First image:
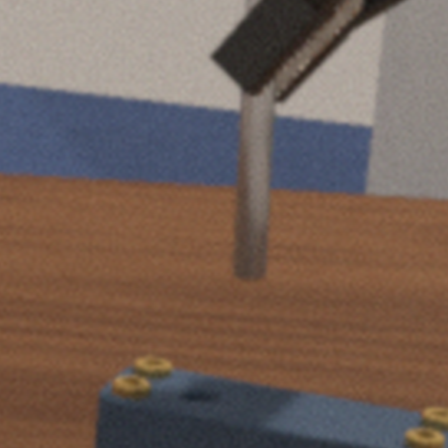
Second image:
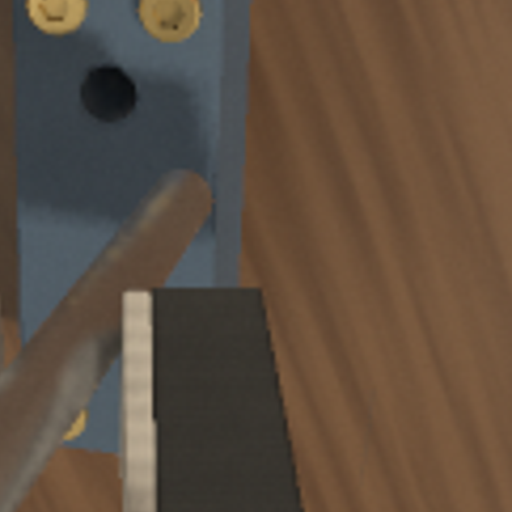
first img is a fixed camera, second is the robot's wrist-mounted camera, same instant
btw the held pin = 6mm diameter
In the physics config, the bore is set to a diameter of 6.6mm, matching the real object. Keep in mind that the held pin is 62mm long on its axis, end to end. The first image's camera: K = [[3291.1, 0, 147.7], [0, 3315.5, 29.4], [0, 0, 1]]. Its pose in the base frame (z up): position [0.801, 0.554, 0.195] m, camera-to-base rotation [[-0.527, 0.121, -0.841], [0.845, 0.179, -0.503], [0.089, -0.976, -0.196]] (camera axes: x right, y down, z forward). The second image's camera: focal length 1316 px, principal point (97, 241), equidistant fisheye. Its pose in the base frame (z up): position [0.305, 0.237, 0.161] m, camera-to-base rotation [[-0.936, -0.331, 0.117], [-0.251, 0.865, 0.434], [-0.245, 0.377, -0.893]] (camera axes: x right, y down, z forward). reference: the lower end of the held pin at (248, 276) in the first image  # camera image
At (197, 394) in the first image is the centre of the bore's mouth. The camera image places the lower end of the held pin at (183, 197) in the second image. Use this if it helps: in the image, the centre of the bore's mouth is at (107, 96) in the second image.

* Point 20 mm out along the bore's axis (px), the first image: (208, 282)
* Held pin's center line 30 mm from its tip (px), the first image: (257, 108)
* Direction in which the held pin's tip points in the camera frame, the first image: [-0.04, 0.97, 0.22]
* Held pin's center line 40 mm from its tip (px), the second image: (56, 373)
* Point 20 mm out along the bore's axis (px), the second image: (58, 152)
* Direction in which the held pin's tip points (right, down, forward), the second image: [0.28, -0.34, 0.90]
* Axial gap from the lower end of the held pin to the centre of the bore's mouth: 18.8 mm
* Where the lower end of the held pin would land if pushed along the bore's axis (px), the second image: (215, 138)
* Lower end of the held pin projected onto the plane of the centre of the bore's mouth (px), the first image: (238, 379)

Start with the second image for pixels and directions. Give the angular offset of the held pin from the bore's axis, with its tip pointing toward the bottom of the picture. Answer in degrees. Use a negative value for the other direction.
2.0

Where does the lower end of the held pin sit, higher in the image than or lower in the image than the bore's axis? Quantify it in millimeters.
Lower, 3.9 mm

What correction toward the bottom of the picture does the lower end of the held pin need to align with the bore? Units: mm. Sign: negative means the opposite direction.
-3.9

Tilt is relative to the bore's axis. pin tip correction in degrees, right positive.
-2.3

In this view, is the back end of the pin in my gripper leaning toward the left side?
Yes
